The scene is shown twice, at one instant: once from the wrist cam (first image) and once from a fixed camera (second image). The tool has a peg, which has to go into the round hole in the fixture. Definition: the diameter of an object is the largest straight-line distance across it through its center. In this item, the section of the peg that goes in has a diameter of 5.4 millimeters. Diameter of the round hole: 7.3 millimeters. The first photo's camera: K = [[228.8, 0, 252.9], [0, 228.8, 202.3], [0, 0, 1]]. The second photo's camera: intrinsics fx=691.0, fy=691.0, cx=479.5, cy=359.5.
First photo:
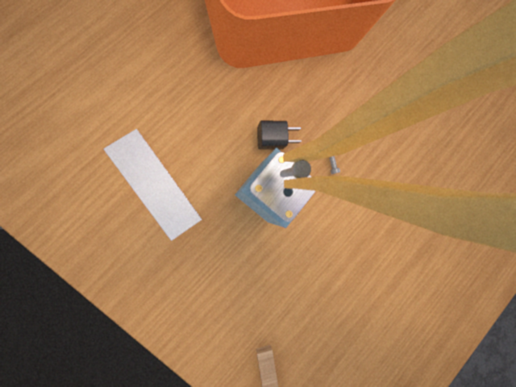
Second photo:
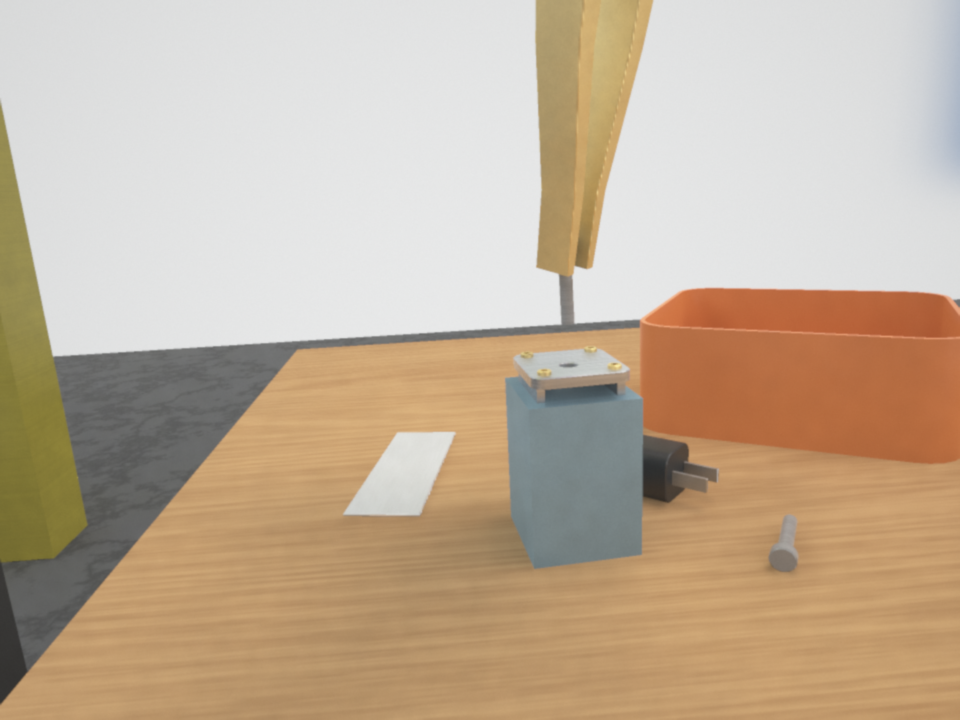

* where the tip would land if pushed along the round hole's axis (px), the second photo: (568, 356)
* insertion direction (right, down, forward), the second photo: [0.05, 0.97, 0.24]
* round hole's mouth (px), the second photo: (568, 364)
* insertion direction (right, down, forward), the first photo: [-0.16, 0.01, 0.99]
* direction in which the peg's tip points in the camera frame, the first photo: [-0.17, -0.05, 0.98]
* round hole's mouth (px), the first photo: (288, 191)
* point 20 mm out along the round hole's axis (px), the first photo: (297, 189)

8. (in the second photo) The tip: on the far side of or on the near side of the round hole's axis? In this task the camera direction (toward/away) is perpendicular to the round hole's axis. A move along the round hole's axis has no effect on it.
far side

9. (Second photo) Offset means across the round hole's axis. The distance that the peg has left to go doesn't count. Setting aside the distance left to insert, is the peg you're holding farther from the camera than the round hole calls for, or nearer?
Farther
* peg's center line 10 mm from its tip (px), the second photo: (566, 298)
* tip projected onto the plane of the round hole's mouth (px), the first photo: (278, 176)
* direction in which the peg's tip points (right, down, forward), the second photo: [0.08, 0.95, 0.30]
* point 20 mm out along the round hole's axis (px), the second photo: (567, 313)
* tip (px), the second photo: (567, 323)

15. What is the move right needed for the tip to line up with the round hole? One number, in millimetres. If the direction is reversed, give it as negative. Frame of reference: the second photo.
-0.1

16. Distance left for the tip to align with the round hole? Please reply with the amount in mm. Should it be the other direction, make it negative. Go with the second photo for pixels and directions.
0.1

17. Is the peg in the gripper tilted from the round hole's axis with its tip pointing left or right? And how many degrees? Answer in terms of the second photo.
1.6° right
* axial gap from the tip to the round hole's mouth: 13.7 mm
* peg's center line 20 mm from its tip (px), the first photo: (294, 171)
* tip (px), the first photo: (283, 173)
